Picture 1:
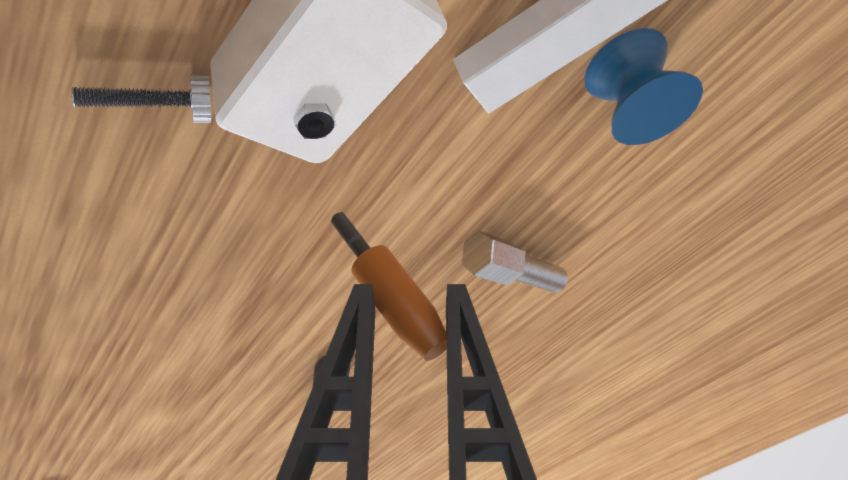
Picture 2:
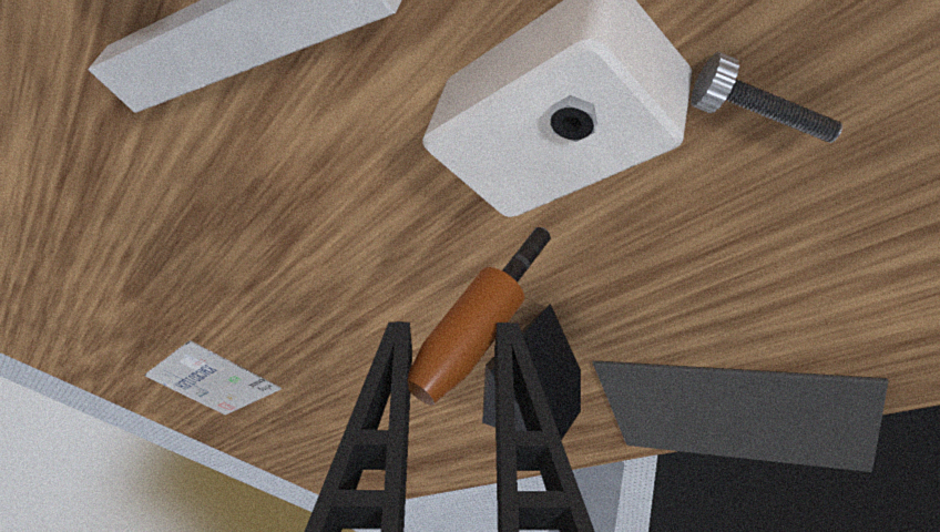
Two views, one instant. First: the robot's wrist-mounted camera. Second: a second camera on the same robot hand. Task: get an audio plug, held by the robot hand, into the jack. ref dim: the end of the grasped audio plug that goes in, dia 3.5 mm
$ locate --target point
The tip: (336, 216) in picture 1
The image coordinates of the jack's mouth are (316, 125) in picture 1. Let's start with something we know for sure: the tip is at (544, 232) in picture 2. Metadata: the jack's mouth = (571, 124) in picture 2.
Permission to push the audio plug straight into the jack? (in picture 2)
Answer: Not yet. Tilt the audio plug's rear end 19 degrees to the right, pivoting on its tip. Then push it straight in.
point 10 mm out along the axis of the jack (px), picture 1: (322, 155)
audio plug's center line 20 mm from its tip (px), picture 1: (385, 281)
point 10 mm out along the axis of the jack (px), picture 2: (562, 159)
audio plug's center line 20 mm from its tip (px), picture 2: (483, 310)
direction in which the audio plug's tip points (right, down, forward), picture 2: [0.56, -0.69, 0.46]
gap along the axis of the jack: 28 mm
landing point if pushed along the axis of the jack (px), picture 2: (571, 124)
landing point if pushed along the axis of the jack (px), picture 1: (316, 125)
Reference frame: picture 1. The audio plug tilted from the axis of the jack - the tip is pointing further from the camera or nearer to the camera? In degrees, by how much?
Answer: 0 degrees
